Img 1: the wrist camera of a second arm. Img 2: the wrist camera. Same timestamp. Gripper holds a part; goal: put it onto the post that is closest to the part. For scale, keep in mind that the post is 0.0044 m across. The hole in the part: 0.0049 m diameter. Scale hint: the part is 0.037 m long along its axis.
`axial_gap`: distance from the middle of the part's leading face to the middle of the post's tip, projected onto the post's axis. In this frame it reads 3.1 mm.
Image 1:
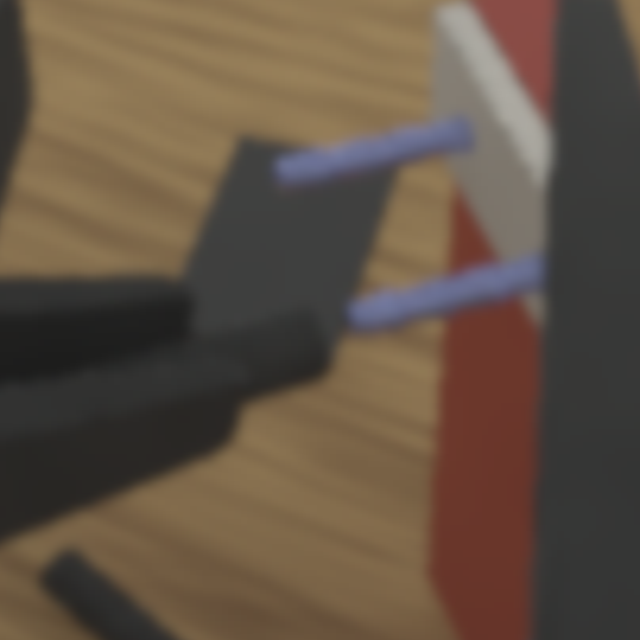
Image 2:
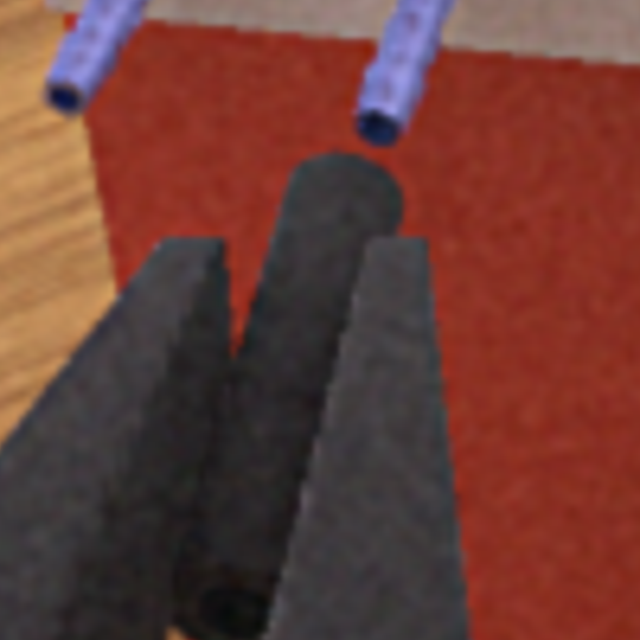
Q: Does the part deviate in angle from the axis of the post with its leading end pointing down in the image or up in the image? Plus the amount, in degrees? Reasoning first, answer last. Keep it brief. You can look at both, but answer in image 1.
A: Leading end at (316, 341)
10 mm back along its center line: (230, 368)
If it were straight, that would be at (227, 363)
The difference has a component of 5.2 px down in the image
At about 9.5 px/mm, that's 5.2 / 9.5 = 0.5 mm
Its rear end leans asin(0.5 / 10) = 3° that way, so its leading end points up in the image
=> 3° up
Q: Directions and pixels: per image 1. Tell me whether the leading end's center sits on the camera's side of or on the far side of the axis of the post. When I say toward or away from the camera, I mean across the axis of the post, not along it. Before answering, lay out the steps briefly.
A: Image 1: leading end at (316, 341), post at (349, 322)
Image 2: leading end at (346, 195), post at (377, 129)
Let g be the gap along the axis, d the offset away from image 1's camera, and s the offset downward in image 1
s ≈ 1.1 mm
In image 1 it looks 4.0 mm out along the axis: 0.97 g + 0.25 d = 4.0
In image 2 it looks 5.2 mm out along the axis: 0.66 g + 0.7 d + 0.26 s = 5.2
Solving: g = 3.1 mm, d = 4.1 mm
=> Far side
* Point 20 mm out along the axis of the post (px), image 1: (169, 367)
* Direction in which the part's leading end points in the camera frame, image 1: [0.87, -0.22, 0.44]
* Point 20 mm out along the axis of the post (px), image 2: (304, 323)
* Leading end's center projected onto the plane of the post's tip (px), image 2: (356, 168)
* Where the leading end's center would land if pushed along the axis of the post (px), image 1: (343, 334)
